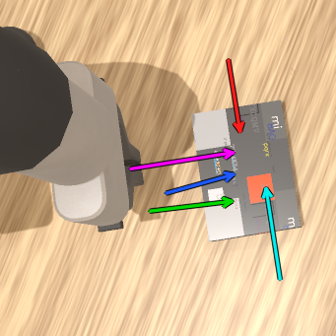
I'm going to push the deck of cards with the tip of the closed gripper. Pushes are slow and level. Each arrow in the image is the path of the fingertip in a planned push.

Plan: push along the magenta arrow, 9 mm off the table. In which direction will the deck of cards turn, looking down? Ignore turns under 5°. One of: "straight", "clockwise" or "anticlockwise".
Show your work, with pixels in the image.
The push goes from (130, 168) to (232, 152).
In the image, it goes mostly right.
The center of mass is at (246, 171).
The push's line passes above the center of mass.
Pushing right, above the center of mass, turns it clockwise.
Answer: clockwise
